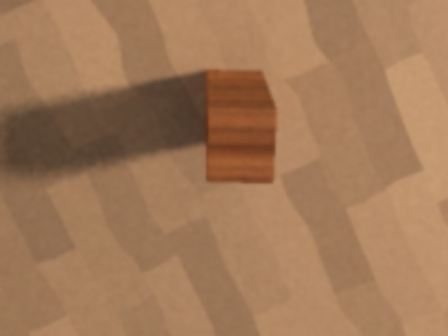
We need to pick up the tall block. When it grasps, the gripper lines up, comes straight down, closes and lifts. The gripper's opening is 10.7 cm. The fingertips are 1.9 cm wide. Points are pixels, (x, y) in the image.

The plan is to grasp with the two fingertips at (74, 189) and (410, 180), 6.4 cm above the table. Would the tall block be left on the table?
Yes
